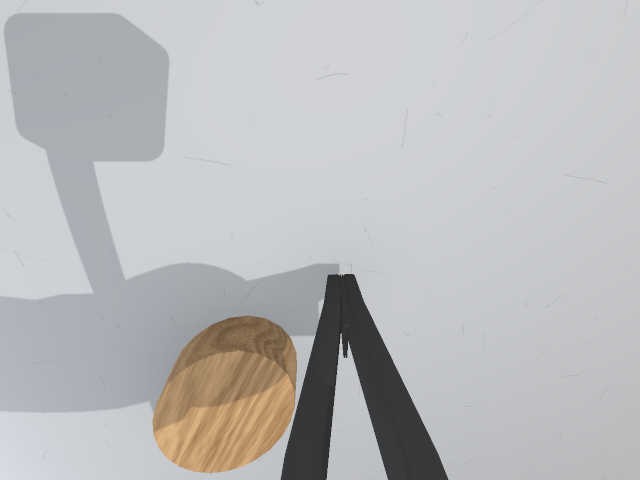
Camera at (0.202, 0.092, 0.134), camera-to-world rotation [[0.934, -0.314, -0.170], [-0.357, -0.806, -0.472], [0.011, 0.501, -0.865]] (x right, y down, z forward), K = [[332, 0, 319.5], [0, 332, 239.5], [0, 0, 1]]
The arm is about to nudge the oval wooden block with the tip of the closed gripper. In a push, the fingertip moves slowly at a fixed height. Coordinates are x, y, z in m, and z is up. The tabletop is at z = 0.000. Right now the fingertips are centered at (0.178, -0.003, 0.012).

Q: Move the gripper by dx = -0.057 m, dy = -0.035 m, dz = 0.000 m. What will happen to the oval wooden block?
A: It slides along with almost no turn.

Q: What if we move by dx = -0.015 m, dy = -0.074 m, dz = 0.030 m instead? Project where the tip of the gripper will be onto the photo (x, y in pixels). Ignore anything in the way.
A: (364, 444)

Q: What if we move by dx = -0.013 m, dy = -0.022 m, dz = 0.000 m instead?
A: (331, 328)

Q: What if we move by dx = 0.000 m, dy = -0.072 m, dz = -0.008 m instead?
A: (379, 370)
